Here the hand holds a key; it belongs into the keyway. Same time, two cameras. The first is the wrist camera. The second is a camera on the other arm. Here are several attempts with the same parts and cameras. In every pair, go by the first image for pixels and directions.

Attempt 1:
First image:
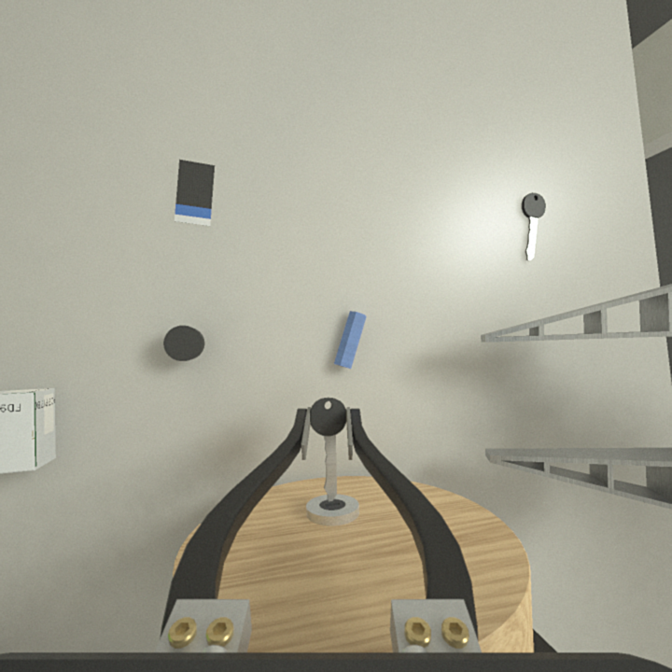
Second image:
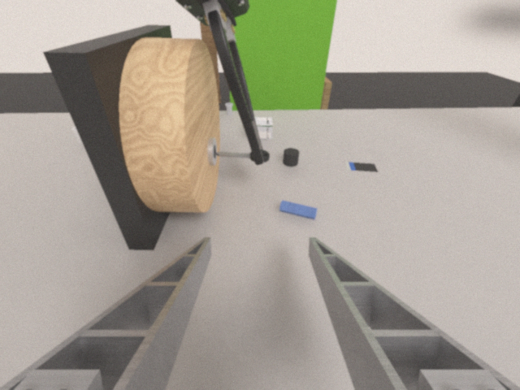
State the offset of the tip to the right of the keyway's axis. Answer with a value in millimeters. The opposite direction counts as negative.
-1
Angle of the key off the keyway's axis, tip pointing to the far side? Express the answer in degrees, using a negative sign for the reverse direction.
-2

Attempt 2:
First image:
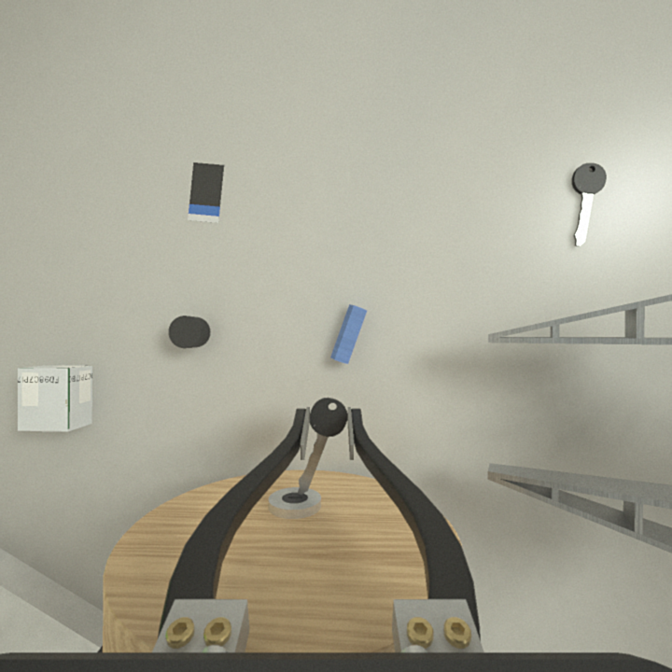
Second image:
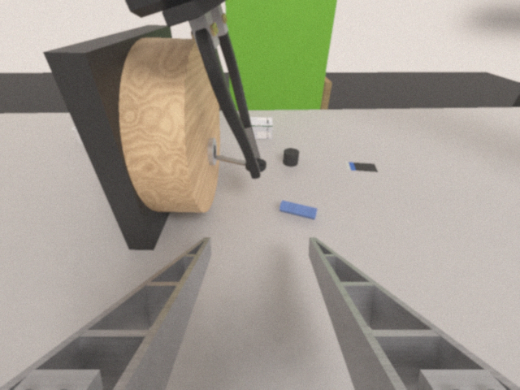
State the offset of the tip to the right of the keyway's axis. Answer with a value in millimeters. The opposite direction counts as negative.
2
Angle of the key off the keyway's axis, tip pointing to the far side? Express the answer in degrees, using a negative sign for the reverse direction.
3

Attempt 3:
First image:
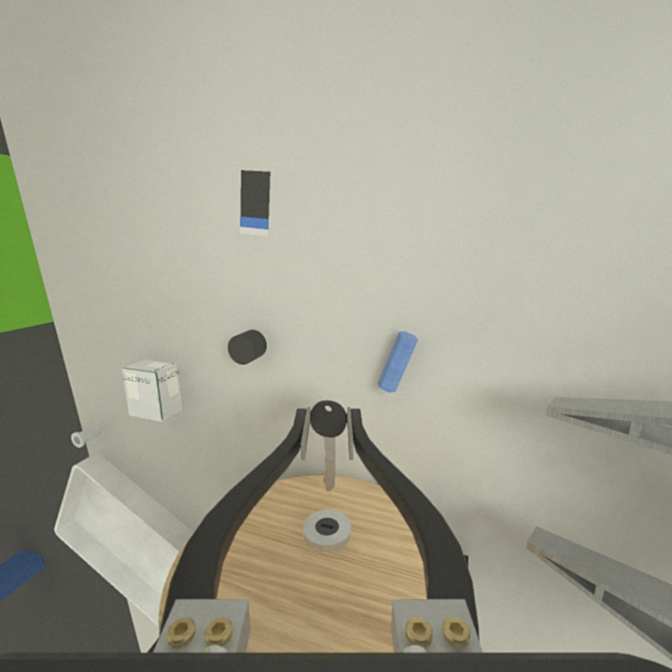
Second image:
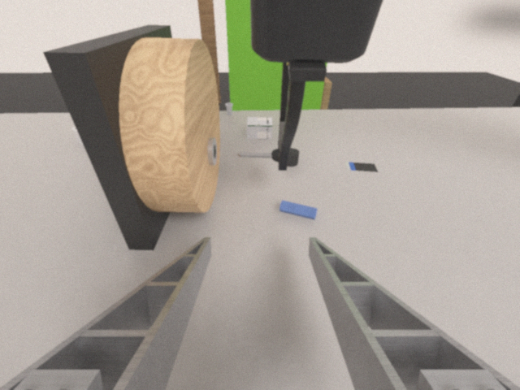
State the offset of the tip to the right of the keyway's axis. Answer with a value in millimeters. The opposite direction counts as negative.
1
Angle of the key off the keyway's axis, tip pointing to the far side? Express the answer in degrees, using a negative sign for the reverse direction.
-1
